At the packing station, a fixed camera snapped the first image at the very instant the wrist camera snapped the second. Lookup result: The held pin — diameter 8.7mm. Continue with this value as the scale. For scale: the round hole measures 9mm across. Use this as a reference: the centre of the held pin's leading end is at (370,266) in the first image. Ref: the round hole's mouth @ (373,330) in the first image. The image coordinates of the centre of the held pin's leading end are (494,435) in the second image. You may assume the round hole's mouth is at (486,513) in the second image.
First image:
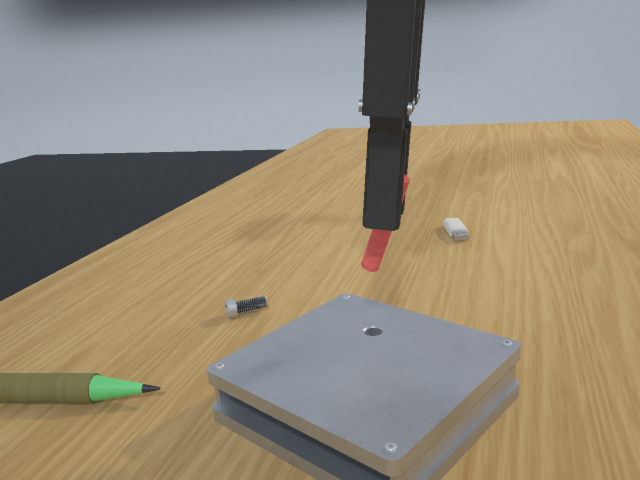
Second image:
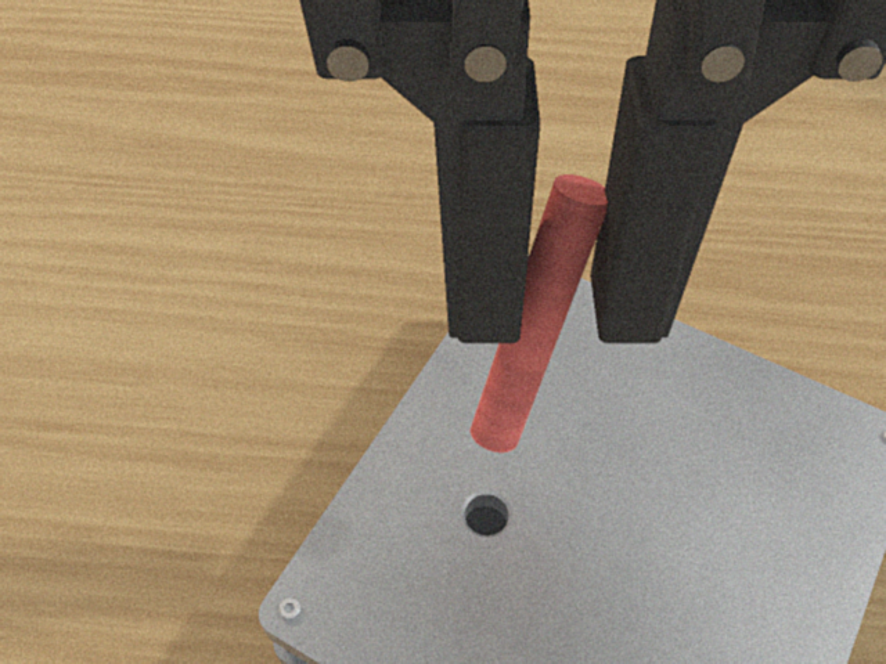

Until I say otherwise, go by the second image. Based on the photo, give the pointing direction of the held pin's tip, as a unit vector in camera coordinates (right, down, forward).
[-0.23, 0.79, 0.57]
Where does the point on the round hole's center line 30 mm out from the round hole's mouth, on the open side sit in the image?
(493,445)
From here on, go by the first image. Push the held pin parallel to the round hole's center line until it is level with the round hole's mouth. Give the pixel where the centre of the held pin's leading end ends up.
(373,330)
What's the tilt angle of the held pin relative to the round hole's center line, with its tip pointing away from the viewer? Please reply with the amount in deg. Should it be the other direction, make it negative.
17
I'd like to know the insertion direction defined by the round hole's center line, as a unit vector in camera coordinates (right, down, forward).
[0.07, 0.95, 0.31]
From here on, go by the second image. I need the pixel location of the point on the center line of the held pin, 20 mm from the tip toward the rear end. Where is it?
(526,345)
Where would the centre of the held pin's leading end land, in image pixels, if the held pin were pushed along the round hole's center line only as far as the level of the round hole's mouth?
(486,513)
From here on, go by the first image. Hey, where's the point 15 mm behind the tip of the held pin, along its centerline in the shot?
(378,240)
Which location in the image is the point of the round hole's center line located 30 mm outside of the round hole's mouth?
(370,273)
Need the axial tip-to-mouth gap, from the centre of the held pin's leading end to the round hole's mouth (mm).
33.9
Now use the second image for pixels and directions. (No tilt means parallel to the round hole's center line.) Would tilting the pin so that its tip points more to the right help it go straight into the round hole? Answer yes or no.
yes
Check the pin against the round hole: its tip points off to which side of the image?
Left
